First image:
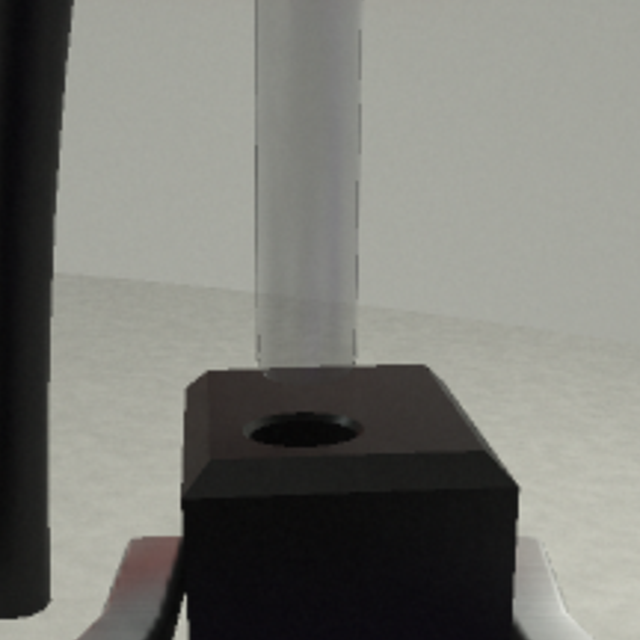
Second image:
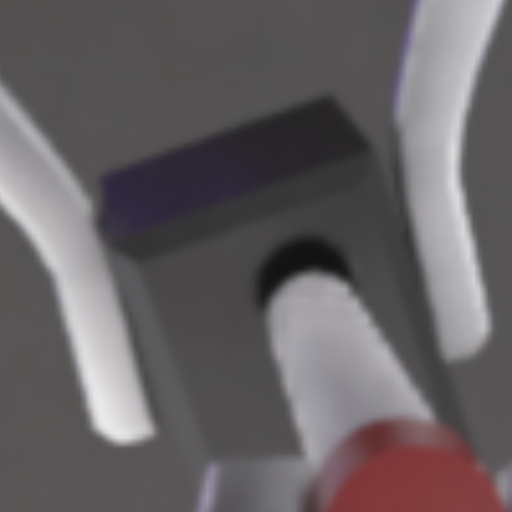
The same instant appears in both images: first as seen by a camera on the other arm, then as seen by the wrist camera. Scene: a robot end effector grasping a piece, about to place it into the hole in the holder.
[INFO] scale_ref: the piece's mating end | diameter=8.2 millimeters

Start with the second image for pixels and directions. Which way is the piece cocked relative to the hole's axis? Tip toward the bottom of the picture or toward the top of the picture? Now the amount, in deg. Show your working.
Tip at [314, 319]
50 mm back along its center line: [361, 421]
If it were straight, that would be at [392, 499]
The difference has a component of 77.6 px toward the top of the picture
At about 14.27 px/mm, that's 77.6 / 14.27 = 5.4 mm
Its back end leans asin(5.4 / 50) = 6° that way, so its tip points toward the bottom of the picture
Final answer: Down, 6°

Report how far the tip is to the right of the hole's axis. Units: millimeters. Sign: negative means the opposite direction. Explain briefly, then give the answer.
Tip at [314, 319], hole at [307, 286]
Gap along the axis ≈ 4.6 mm
Pushed straight in, it lands at [308, 307]
Its miss has a component of 1.4 px right
Scale that way ≈ 10.99 px/mm
Offset = 1.4 / 10.99 = 0.1 mm
Final answer: 0.1

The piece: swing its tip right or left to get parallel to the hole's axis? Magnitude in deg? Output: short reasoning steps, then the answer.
Tip at [314, 319]
50 mm back along its center line: [361, 421]
If it were straight, that would be at [392, 499]
The difference has a component of 29.6 px left
At about 14.89 px/mm, that's 29.6 / 14.89 = 2.0 mm
Its back end leans asin(2.0 / 50) = 2° that way, so its tip points right
Final answer: Left, 2°

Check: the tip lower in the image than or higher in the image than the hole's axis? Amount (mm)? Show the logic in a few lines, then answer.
Tip at [314, 319], hole at [307, 286]
Gap along the axis ≈ 4.6 mm
Pushed straight in, it lands at [308, 307]
Its miss has a component of 20.3 px toward the bottom of the picture
Scale that way ≈ 10.7 px/mm
Offset = 20.3 / 10.7 = 1.9 mm
Final answer: Lower, 1.9 mm
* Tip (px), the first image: [306, 369]
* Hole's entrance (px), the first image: [303, 429]
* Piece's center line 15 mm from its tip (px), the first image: [307, 192]
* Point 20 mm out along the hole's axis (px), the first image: [300, 185]
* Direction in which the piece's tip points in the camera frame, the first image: [-0.01, 0.86, 0.51]
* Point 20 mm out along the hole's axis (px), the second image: [332, 342]
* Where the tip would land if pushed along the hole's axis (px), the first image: [306, 422]

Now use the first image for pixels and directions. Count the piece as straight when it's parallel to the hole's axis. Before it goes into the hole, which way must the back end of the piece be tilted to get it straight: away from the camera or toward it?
The back end must be tilted 7° away from the camera.
